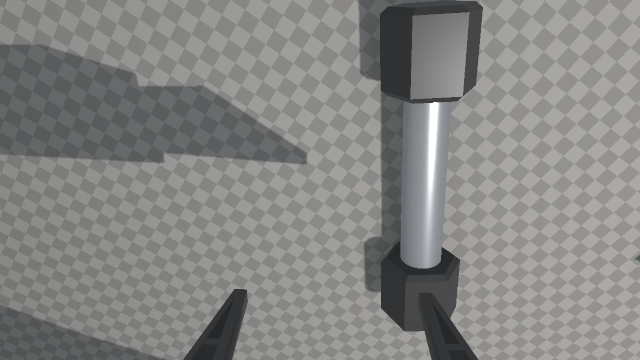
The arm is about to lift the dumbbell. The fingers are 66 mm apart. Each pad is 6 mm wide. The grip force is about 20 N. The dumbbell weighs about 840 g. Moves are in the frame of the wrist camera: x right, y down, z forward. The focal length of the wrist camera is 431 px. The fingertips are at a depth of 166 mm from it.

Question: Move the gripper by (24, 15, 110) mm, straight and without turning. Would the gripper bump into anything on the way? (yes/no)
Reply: yes
